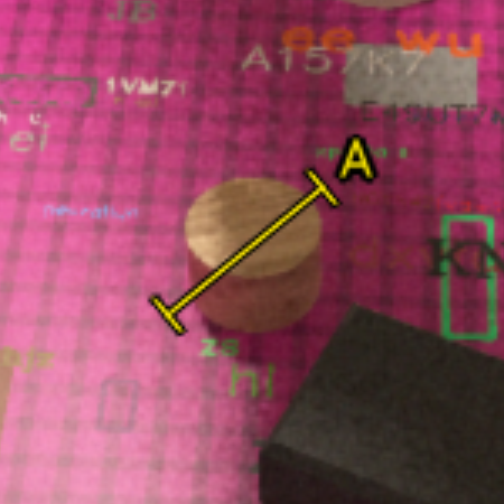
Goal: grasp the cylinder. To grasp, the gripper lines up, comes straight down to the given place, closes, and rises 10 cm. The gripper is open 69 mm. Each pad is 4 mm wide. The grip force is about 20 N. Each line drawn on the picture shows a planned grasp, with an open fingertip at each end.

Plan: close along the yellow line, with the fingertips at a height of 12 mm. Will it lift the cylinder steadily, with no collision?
Yes.
